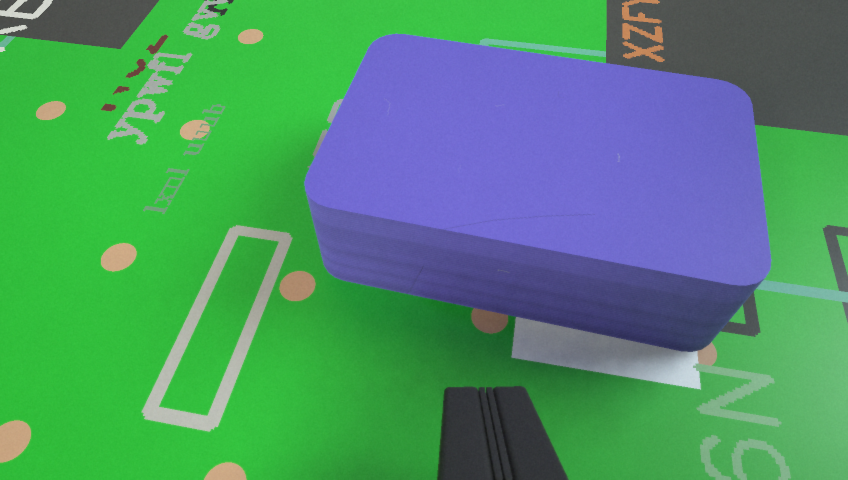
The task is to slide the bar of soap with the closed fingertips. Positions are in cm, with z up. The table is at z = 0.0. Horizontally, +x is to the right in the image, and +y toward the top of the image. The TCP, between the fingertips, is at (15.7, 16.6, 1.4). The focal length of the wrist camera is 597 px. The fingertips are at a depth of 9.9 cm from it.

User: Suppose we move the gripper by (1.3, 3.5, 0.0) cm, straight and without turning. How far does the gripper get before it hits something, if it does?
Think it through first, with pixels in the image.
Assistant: Path of the gripper's tip: (484, 437) to (538, 261)
Height above the table: 1.4 cm to 1.4 cm
After 2.6 cm, a finger hits the bar of soap at (558, 263).
Answer: About 2.6 cm
